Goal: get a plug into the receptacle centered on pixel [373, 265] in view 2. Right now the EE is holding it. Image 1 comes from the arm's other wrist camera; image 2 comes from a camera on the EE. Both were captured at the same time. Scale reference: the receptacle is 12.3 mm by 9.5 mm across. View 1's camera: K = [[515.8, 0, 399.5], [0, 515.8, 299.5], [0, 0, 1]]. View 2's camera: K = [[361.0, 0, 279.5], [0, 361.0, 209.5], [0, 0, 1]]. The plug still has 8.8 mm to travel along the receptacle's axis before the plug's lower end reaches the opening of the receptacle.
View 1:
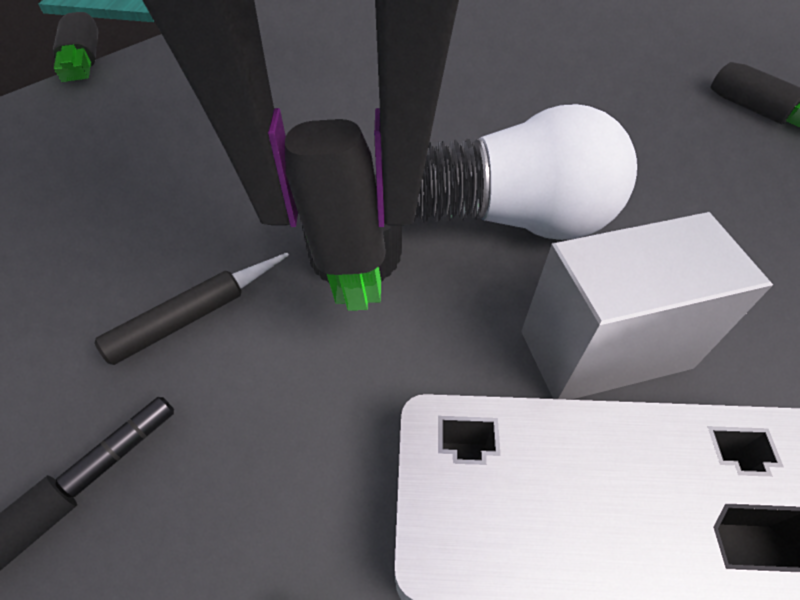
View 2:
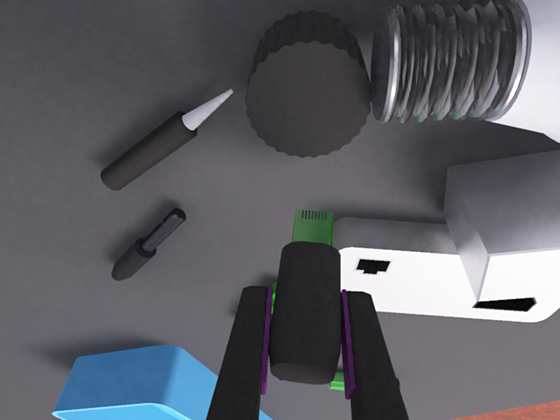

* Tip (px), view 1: [358, 293]
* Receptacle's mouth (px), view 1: [468, 435]
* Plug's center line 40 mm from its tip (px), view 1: [331, 172]
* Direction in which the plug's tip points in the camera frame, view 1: [0.07, 0.59, 0.81]
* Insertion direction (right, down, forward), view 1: [0.00, 0.59, 0.81]
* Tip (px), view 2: [313, 217]
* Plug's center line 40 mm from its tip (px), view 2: [304, 338]
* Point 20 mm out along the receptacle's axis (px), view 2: [380, 310]
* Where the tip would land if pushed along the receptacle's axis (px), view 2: [313, 198]
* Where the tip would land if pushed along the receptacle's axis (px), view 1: [360, 312]
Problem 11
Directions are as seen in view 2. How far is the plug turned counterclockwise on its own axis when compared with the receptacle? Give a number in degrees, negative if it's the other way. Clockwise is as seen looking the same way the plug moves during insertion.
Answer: +2.4
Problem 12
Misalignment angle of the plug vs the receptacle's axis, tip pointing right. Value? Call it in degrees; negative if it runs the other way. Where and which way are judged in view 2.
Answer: +4.1
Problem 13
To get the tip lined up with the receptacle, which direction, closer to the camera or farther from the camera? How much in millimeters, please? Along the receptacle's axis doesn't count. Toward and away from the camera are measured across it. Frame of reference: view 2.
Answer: Farther, 39.9 mm
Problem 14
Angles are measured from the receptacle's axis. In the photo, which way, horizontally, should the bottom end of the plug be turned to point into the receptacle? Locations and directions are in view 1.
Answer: Left
